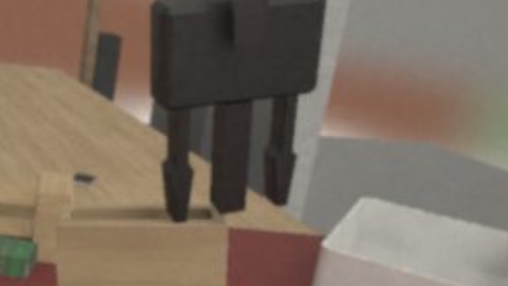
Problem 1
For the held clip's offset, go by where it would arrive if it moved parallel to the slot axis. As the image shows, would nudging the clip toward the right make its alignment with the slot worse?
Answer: Yes
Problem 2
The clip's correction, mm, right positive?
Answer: -17 mm
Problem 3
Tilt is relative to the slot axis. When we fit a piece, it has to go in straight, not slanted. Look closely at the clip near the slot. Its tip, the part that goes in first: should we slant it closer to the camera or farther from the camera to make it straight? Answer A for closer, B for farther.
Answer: A
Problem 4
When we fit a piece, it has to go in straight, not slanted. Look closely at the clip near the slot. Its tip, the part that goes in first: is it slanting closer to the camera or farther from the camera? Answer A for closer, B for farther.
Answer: B
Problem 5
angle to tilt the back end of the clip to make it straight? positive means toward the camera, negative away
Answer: -11°
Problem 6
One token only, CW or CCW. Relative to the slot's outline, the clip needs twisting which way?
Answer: CW
